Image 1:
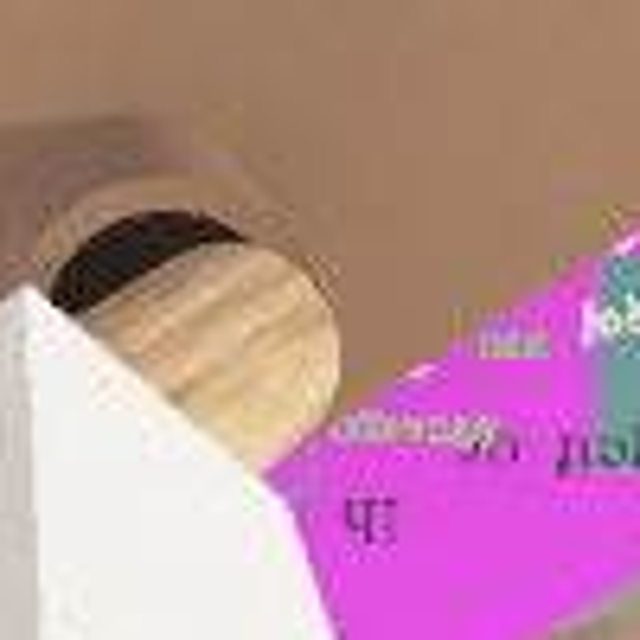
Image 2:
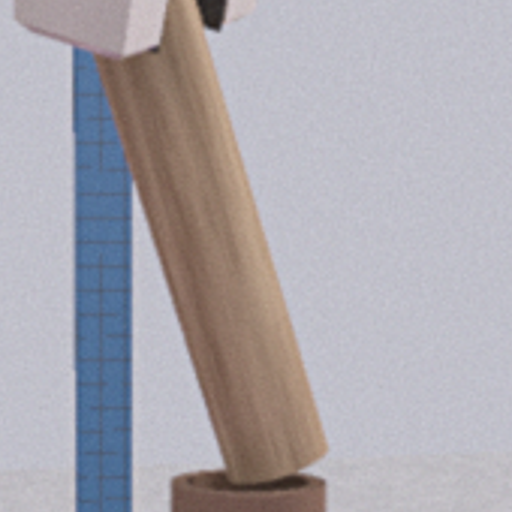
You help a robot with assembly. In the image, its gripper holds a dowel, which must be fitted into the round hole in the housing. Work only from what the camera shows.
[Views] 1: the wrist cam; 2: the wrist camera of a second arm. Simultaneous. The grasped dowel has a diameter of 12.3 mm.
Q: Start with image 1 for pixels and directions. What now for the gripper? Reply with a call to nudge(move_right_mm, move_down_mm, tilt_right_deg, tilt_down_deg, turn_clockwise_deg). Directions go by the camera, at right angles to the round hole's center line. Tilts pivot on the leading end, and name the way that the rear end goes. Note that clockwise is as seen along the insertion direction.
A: nudge(-3.5, -0.5, 19, -1, 0)
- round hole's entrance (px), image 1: (167, 335)
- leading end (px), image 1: (232, 351)
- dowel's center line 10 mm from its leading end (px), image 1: (187, 386)
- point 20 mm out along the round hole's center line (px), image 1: (193, 405)
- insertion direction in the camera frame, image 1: [0.02, -0.07, 1.00]
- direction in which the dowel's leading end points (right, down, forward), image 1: [0.34, -0.09, 0.94]
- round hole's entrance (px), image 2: (248, 481)
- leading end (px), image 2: (278, 462)
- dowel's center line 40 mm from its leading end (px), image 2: (174, 128)
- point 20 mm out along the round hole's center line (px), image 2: (250, 309)
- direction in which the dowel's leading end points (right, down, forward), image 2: [0.29, 0.92, 0.27]
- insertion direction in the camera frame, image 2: [-0.01, 0.98, 0.17]
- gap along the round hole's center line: 0.0021 m
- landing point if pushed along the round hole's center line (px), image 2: (278, 480)
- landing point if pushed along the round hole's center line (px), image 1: (228, 344)

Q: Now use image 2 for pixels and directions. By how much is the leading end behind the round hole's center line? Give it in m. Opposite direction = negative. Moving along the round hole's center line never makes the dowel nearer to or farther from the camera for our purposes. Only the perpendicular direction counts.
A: 0.0005
